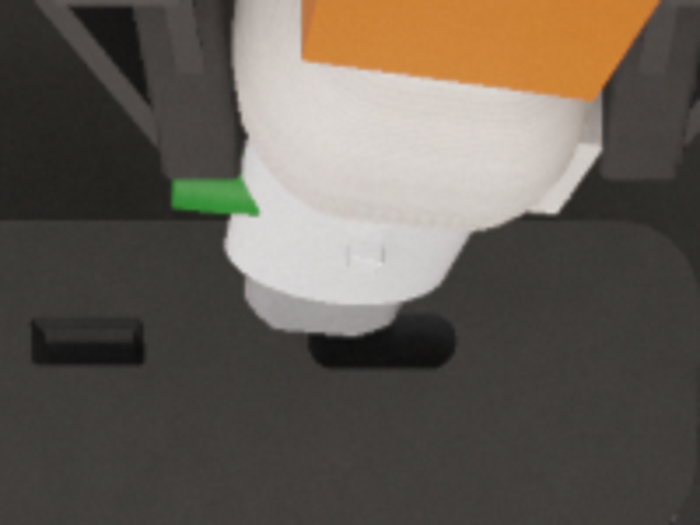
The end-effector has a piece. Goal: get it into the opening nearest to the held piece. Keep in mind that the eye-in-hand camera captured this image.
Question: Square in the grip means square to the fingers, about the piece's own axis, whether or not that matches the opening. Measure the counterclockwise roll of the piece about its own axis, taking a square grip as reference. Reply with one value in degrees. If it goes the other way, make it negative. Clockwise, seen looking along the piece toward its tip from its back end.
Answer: +0.5

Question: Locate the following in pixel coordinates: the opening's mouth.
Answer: (382, 341)

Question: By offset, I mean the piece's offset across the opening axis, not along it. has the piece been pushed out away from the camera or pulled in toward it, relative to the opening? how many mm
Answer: pushed out away from the camera, 2 mm

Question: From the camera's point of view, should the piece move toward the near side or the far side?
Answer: Toward the near side.

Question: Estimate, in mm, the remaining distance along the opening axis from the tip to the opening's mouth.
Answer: 5 mm

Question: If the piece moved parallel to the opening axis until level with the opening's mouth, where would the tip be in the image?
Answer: (319, 333)

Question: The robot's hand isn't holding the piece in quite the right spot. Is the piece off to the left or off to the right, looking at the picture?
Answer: It's off to the left.

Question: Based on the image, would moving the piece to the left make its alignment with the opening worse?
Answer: Yes

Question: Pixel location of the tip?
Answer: (315, 312)

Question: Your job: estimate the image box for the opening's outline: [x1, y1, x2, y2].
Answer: [308, 312, 455, 369]
